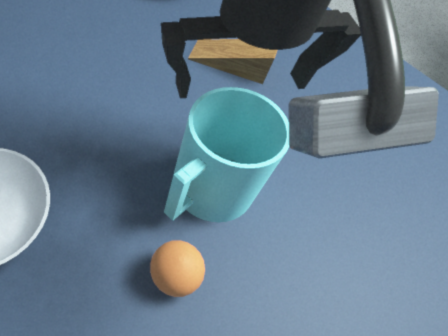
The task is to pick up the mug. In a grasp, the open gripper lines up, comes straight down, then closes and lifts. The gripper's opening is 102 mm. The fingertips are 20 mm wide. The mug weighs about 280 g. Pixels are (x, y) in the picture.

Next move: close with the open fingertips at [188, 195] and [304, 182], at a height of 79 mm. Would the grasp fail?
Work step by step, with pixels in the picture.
Way in: a finger hits the mug at [187, 177].
Answer: Yes
